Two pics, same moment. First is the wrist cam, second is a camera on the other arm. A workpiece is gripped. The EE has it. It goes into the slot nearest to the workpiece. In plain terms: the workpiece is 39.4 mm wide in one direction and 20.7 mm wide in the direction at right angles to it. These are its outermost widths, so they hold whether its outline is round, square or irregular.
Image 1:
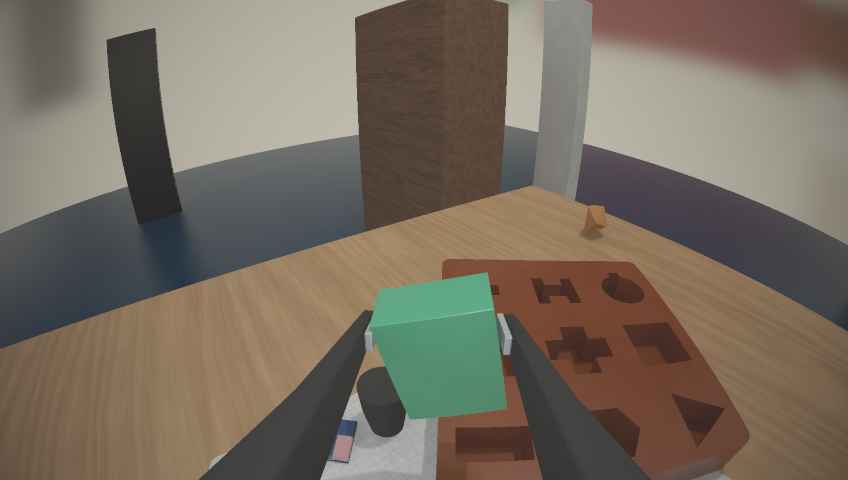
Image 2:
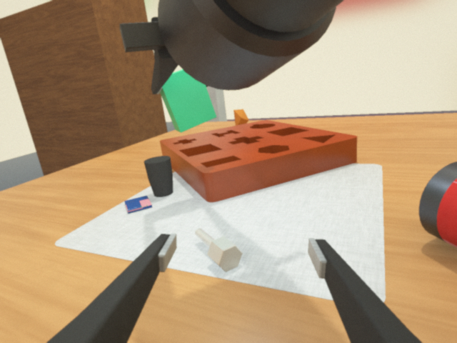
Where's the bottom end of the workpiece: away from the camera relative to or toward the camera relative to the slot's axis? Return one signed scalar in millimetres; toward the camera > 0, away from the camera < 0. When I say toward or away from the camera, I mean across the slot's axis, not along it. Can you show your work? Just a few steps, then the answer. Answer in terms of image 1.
Image 1: leading end at (457, 395), slot at (494, 443)
Image 2: leading end at (195, 123), slot at (220, 161)
Let g be the gap along the axis, d the offset away from image 1's camera, and s the offset to the right in image 1
s ≈ -21.2 mm
In image 1 it looks 15.9 mm out along the axis: 0.52 g + 0.85 d + 0.09 s = 15.9
In image 2 it looks 40.3 mm out along the axis: 0.96 g + 0.27 d + 0.04 s = 40.3
Solving: g = 44.7 mm, d = -6.4 mm
So: 6.4
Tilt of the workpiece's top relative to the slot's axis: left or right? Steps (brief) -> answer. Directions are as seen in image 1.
Leading end at (457, 395)
50 mm back along its center line: (432, 304)
If it were straight, that would be at (466, 302)
The difference has a component of 32.8 px left
At about 3.0 px/mm, that's 32.8 / 3.0 = 10.9 mm
Its top leans asin(10.9 / 50) = 13° that way, so its leading end points right
So: left
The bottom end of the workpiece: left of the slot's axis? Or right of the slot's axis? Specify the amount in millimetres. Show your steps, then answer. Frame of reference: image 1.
Leading end at (457, 395), slot at (494, 443)
Gap along the axis ≈ 44.5 mm
Pushed straight in, it lands at (451, 446)
Its miss has a component of 41.3 px left
Scale that way ≈ 1.95 px/mm
Offset = 41.3 / 1.95 = 21.2 mm
So: left, 21.2 mm
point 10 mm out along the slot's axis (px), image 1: (497, 434)
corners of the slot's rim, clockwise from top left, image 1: (455, 427), (529, 425), (535, 459), (455, 462)
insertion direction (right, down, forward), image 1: [0.00, 0.89, 0.46]
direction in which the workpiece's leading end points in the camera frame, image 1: [0.22, 0.87, 0.43]
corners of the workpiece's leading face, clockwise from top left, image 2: (175, 130), (209, 115), (216, 117), (180, 132)
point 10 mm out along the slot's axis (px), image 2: (219, 152)
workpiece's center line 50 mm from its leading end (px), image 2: (177, 74)
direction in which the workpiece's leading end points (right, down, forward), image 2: [0.32, 0.87, 0.38]
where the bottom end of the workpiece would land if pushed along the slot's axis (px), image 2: (202, 166)
